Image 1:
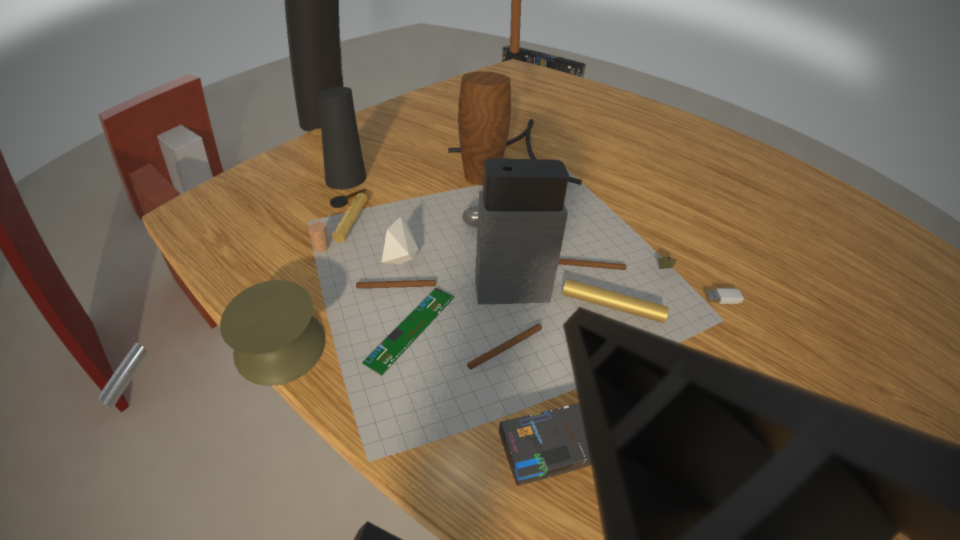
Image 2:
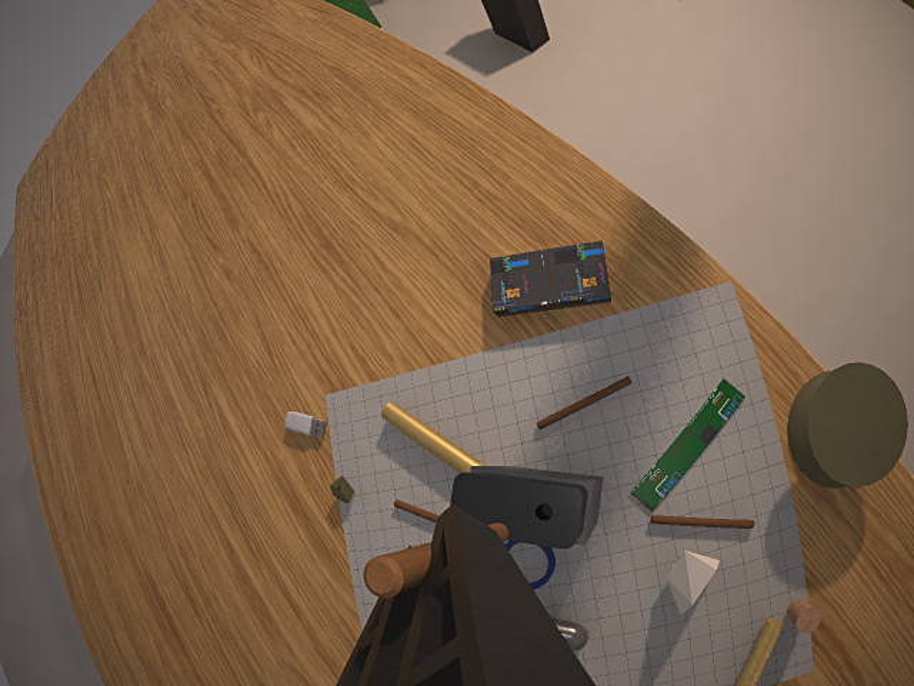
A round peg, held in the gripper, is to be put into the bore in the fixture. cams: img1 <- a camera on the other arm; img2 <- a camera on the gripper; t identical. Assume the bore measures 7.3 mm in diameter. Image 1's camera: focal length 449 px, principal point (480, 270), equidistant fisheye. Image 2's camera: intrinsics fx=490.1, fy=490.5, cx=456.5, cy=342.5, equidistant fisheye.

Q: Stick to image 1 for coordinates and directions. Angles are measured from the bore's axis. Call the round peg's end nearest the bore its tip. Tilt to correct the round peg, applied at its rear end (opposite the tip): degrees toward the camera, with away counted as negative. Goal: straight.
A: -3°
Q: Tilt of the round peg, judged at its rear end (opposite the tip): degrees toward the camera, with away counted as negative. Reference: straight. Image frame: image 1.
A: 3°
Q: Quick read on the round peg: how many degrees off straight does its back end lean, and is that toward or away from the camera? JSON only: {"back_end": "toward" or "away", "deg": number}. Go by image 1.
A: {"back_end": "toward", "deg": 3}
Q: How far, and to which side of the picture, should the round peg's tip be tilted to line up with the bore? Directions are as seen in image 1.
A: 2° to the left
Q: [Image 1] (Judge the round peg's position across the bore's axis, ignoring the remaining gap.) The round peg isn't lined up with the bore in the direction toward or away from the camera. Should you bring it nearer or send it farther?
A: Farther
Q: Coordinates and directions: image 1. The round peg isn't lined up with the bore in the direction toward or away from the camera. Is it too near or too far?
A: Too near
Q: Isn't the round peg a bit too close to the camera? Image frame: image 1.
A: Yes
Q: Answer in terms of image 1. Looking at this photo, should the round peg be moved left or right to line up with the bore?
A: It should be moved right.
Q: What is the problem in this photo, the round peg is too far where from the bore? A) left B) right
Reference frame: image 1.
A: A
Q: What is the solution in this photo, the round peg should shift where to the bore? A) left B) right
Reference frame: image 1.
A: B
